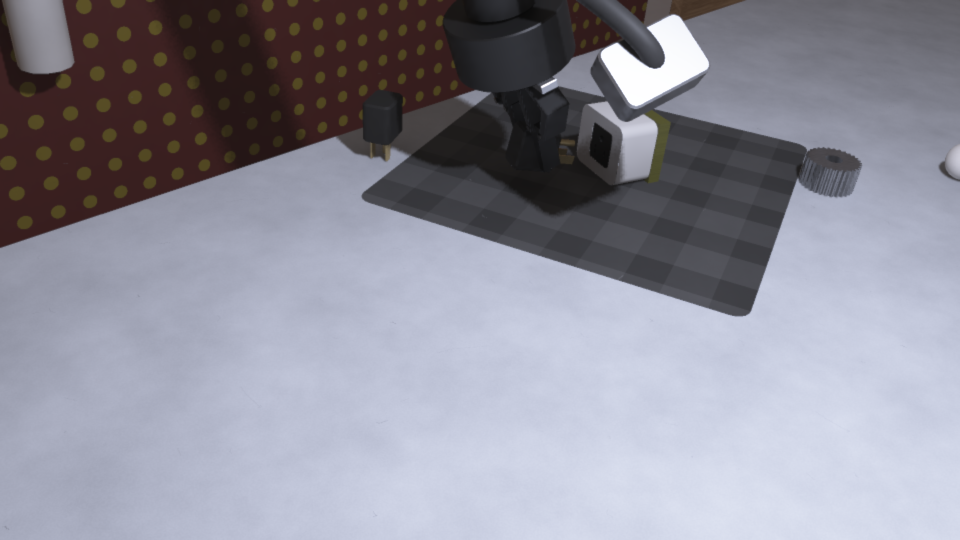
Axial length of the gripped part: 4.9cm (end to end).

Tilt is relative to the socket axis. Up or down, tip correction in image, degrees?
Up 13°
